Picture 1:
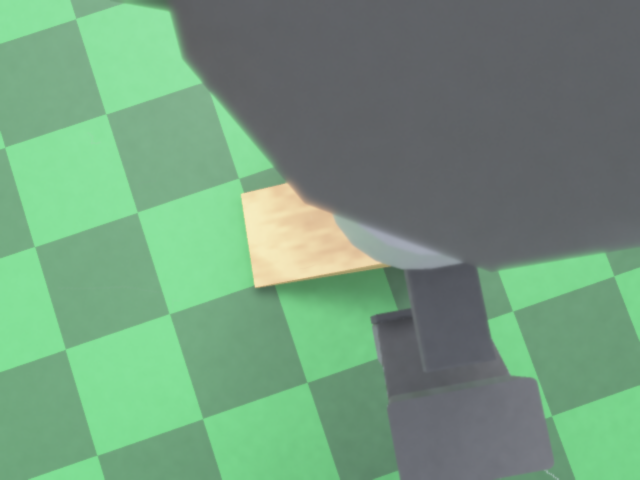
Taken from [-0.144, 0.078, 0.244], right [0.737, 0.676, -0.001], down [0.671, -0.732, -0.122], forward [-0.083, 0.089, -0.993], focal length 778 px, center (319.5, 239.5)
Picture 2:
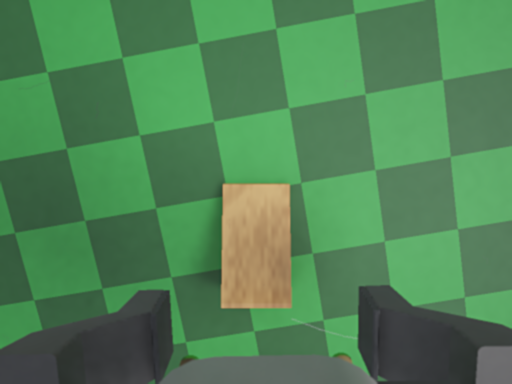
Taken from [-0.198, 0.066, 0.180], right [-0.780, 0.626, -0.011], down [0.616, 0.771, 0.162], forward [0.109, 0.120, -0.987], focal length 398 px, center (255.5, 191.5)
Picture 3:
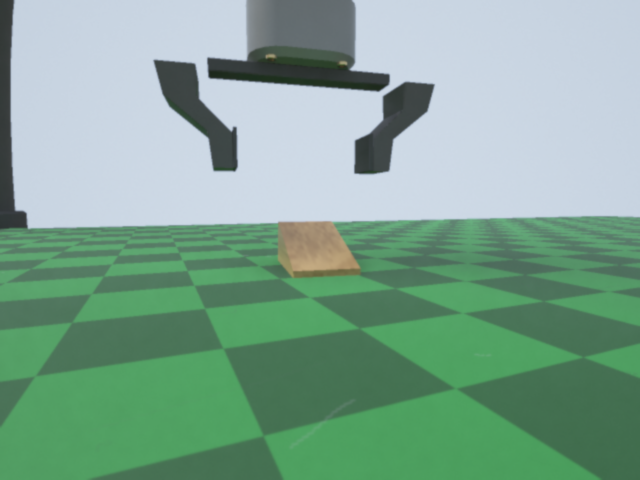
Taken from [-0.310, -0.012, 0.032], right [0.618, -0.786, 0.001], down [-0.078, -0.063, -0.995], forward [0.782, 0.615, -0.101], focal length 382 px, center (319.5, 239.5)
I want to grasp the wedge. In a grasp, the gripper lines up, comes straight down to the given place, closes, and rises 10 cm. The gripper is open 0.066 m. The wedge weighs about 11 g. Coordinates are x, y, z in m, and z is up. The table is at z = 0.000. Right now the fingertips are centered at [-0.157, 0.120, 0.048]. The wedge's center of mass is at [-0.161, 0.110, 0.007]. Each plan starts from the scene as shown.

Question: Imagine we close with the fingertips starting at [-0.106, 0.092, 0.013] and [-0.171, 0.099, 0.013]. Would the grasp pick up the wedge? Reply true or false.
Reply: false

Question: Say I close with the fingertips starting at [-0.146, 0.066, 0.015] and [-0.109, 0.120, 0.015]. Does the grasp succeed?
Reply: No

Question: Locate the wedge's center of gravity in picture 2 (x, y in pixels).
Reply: [256, 255]

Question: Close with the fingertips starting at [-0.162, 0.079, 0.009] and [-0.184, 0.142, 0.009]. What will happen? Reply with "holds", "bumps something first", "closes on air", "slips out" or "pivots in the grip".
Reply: slips out

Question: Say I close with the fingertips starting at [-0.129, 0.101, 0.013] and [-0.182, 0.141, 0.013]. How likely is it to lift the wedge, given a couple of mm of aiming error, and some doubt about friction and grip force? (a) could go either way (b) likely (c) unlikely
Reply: b

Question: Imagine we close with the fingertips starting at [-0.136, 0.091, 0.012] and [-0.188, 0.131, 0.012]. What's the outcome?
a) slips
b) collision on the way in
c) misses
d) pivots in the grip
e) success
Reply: e

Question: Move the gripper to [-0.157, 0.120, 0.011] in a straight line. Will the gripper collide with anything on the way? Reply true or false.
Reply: false

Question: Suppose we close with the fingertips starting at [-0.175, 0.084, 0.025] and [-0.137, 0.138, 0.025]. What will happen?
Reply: The fingers miss it, and close on air.

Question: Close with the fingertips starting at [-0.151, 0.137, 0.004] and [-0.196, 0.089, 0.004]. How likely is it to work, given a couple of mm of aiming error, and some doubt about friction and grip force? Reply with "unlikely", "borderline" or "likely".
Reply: borderline
